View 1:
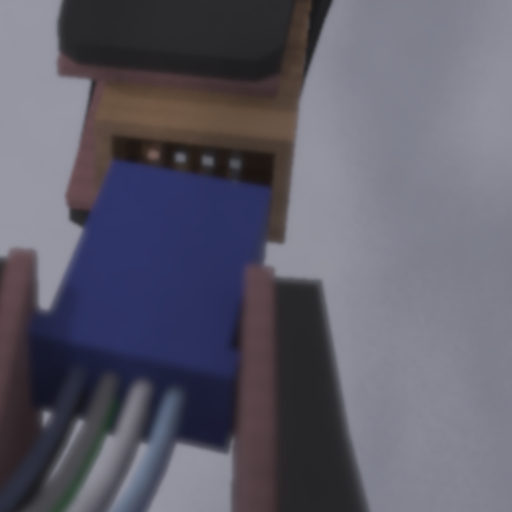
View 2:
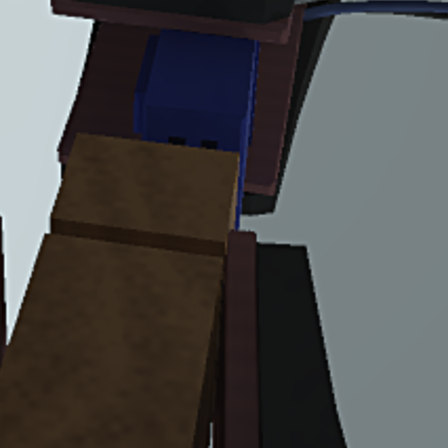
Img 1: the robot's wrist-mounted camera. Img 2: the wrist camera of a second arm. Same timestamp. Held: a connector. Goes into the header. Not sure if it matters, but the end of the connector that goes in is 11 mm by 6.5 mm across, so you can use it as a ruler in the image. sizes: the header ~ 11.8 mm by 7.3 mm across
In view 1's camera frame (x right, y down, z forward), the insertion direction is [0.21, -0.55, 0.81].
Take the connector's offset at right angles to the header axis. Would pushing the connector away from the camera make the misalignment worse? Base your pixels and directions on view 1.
No

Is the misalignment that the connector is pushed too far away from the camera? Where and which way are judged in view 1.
No

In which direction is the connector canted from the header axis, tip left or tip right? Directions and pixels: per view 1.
Right

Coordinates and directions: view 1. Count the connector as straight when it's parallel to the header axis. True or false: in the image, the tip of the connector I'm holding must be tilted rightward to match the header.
False

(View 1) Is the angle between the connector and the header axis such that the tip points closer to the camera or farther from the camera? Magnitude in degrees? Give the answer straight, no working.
3° closer

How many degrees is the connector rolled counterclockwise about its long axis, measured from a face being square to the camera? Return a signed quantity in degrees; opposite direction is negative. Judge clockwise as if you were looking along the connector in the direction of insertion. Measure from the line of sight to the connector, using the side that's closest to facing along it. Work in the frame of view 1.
12

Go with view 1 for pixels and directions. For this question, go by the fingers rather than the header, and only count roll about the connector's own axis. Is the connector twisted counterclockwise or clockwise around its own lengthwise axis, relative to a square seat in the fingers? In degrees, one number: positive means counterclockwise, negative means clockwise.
0
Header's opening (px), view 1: [191, 182]
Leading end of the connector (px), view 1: [190, 206]
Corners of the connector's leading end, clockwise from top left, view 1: [113, 157], [271, 185], [266, 254], [114, 225]
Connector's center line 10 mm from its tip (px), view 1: [155, 310]
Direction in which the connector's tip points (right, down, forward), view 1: [0.30, -0.57, 0.77]
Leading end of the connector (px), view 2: [190, 185]
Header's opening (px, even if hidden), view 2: [154, 233]
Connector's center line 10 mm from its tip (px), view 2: [203, 104]
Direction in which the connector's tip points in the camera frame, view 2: [-0.19, 0.43, -0.88]
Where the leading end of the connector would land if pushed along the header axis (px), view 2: [180, 230]
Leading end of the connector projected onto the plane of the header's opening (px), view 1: [198, 166]
